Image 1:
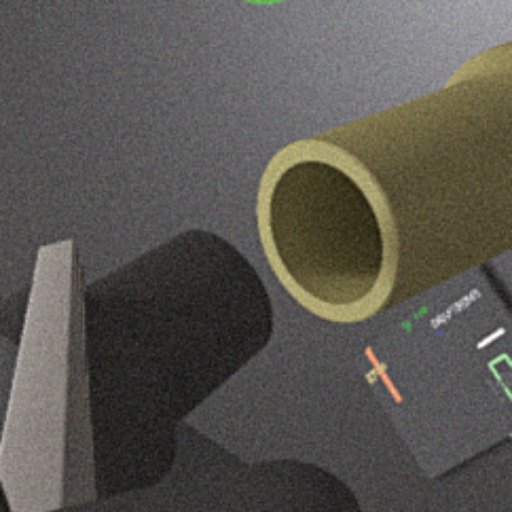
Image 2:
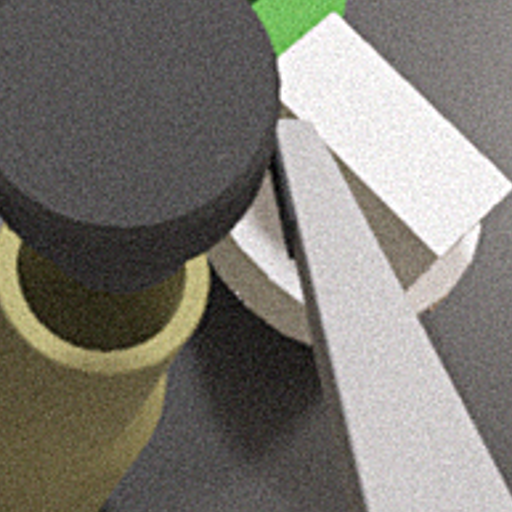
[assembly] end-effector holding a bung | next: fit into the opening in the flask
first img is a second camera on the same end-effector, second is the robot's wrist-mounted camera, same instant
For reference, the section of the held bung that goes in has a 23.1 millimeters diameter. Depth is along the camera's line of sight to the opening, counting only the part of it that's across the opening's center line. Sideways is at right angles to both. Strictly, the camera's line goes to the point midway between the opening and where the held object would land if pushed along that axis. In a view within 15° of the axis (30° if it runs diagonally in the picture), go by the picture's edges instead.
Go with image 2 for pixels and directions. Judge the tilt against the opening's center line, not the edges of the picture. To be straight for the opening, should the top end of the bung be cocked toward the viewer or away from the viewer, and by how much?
Away from the viewer, 6°

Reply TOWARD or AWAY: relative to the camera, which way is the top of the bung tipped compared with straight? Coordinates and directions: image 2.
TOWARD

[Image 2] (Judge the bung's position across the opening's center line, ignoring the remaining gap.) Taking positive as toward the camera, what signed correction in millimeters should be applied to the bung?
-1.8 mm

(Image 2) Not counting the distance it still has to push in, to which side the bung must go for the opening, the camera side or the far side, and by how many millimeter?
To the far side, 1.8 mm.

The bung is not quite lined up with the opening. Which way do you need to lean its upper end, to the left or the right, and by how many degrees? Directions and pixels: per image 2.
To the right, 7°

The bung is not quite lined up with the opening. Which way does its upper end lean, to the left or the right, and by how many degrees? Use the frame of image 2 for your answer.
To the left, 7°
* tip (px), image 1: (217, 293)
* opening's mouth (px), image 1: (323, 233)
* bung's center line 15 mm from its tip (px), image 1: (146, 343)
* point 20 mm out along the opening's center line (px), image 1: (230, 273)
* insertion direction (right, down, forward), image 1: [0.79, -0.33, 0.52]
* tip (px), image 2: (119, 210)
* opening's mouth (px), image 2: (101, 268)
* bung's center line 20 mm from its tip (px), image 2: (120, 153)
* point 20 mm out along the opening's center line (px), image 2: (126, 214)
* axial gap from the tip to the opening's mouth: 24.1 mm
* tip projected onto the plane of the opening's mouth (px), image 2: (90, 276)
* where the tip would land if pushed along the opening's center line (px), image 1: (330, 244)
